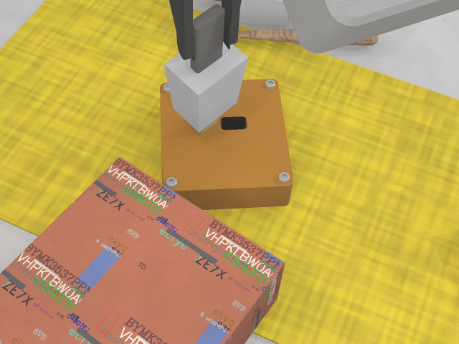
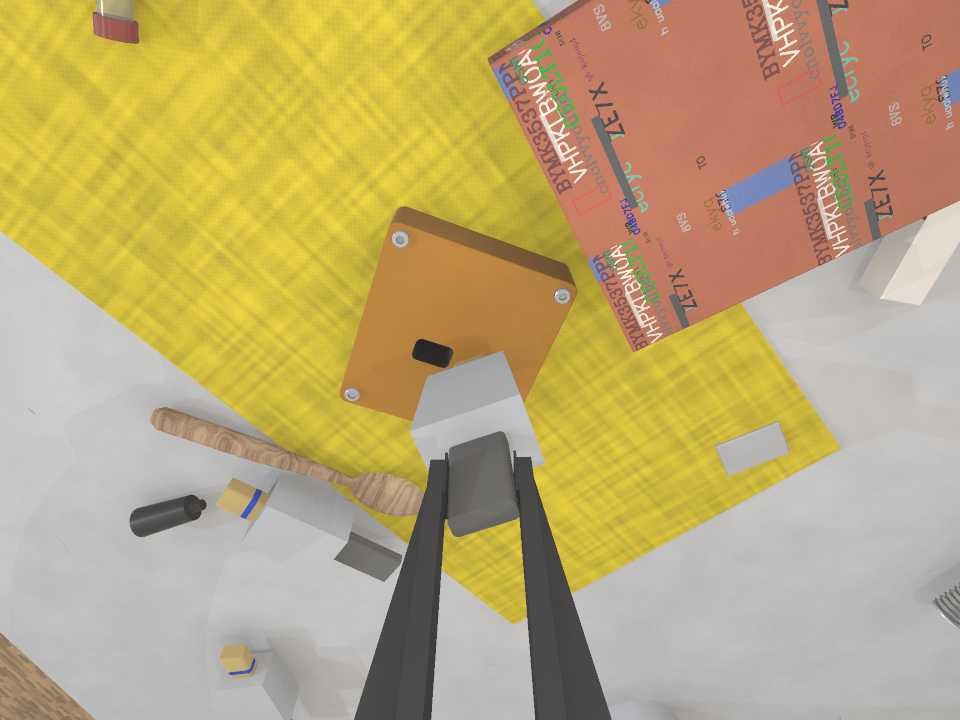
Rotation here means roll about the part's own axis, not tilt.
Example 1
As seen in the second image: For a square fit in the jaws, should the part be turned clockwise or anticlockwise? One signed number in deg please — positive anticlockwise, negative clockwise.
-17
